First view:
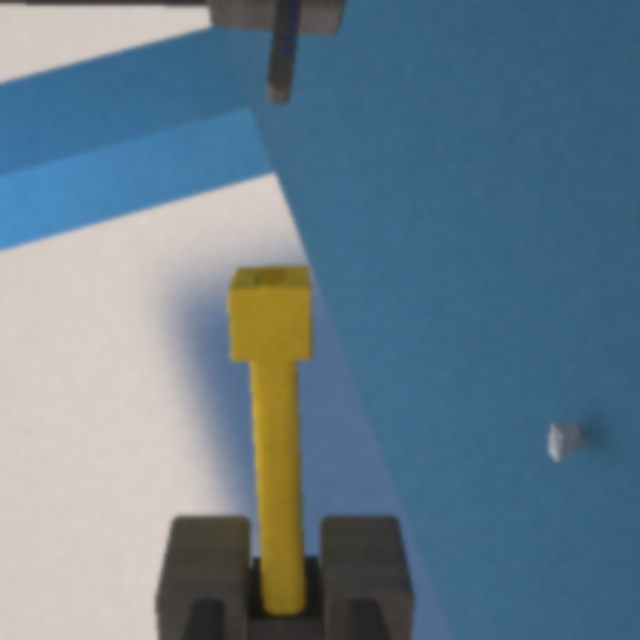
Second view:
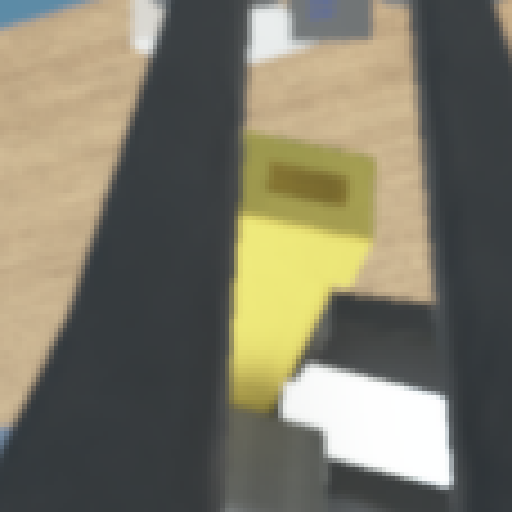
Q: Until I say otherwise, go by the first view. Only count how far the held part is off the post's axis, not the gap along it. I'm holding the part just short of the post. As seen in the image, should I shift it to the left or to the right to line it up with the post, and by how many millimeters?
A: To the left, 1.7 mm
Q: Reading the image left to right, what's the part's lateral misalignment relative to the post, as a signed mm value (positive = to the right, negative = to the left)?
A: +1.7 mm
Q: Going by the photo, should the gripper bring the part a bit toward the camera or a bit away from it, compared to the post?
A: A bit toward the camera, 2.5 mm.
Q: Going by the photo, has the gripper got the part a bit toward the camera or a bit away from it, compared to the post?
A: A bit away from the camera, 2.5 mm.
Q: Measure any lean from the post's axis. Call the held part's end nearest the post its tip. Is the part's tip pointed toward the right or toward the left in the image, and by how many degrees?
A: Toward the left, 9°
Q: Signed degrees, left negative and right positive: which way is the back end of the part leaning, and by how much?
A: +9°
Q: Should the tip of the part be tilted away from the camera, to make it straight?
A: Yes
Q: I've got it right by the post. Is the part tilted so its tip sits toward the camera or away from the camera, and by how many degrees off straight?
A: Tip toward the camera, 15°
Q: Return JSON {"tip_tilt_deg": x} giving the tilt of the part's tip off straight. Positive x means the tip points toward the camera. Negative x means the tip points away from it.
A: {"tip_tilt_deg": 15}
